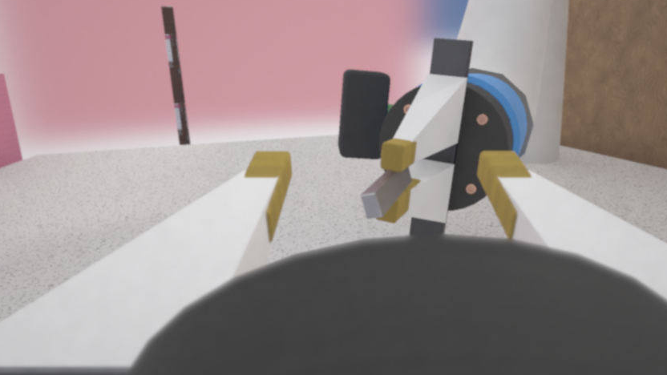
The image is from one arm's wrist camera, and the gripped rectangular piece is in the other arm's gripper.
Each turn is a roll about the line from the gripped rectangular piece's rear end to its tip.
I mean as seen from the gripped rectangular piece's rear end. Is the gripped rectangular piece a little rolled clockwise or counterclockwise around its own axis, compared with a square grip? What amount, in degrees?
clockwise, 20°
